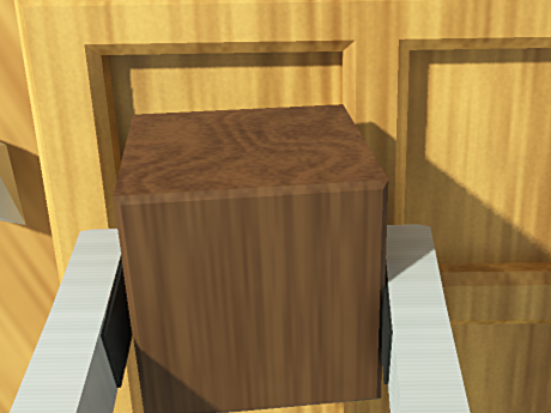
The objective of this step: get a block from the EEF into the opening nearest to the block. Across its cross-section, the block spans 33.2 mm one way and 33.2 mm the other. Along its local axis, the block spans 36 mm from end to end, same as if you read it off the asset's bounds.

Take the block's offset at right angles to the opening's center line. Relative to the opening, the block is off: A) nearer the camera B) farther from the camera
B

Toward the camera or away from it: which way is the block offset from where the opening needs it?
Away

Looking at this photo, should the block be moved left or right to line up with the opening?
It should be moved left.

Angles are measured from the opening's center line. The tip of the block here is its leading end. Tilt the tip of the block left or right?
Right

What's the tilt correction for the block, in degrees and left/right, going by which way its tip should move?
8.8° right
